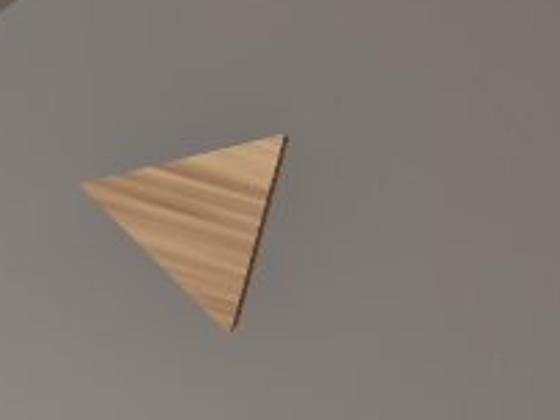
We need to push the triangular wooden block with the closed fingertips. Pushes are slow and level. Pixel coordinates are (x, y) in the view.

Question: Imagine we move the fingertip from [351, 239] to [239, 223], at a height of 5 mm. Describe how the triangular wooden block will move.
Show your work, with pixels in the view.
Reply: In the view, it goes mostly left.
The center of mass is at [203, 217].
The push's line passes through the center of mass.
Pushing left, through the center of mass, slides it with almost no turn.
Answer: It slides along with almost no turn.
